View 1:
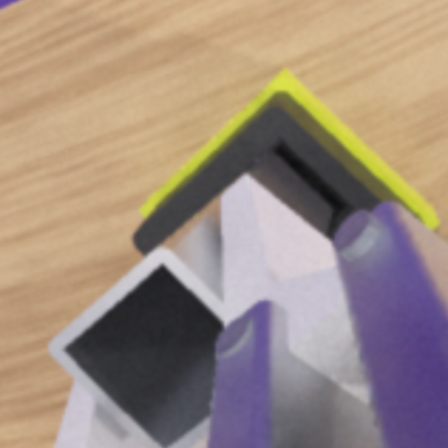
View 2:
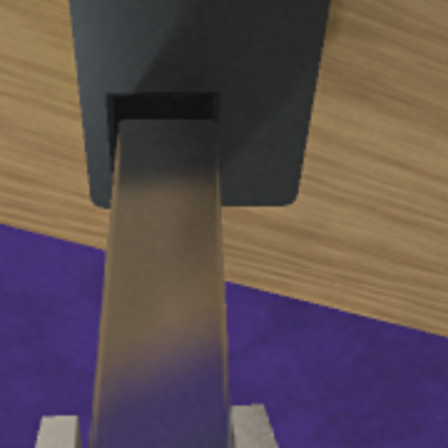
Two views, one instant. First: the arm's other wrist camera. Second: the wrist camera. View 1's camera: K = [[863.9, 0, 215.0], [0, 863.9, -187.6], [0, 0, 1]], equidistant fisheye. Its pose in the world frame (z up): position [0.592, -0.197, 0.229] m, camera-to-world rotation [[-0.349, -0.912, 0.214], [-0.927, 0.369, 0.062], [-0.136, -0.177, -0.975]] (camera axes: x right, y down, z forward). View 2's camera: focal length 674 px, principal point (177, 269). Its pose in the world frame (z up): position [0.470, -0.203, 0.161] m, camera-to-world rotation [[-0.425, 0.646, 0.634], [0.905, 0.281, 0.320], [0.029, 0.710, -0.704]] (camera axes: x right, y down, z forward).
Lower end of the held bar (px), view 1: (270, 211)
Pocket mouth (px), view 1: (279, 208)
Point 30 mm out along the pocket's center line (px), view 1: (269, 250)
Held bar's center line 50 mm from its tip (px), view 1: (233, 264)
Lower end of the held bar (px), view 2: (168, 157)
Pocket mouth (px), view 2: (163, 141)
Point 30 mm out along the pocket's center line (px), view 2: (166, 235)
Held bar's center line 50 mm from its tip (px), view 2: (163, 361)
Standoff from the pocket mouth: 0.37 cm
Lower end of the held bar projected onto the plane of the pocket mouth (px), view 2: (168, 147)
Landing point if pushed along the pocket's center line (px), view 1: (271, 206)
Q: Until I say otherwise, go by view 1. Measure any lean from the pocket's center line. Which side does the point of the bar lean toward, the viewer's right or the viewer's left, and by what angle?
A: The viewer's right, 4°
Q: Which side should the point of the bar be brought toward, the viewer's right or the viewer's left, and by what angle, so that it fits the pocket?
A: The viewer's left, 4°
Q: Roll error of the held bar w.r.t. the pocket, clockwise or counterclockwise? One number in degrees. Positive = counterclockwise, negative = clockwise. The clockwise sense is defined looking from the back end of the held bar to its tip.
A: 1
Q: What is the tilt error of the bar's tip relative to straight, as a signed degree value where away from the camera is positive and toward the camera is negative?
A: +5°
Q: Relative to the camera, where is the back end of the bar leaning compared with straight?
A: Toward the camera
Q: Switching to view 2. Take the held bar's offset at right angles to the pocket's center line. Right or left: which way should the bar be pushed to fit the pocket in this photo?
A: It should be pushed to the left.
